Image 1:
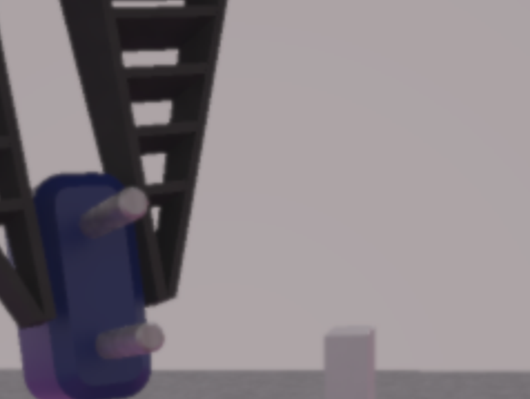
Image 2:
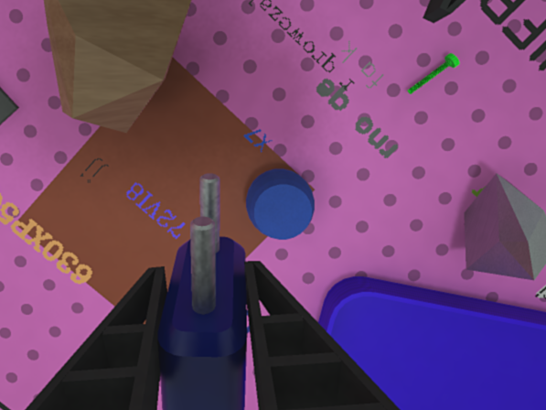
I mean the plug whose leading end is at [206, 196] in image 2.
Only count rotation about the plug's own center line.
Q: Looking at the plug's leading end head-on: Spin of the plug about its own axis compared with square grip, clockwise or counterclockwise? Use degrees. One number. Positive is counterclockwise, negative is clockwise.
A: -4
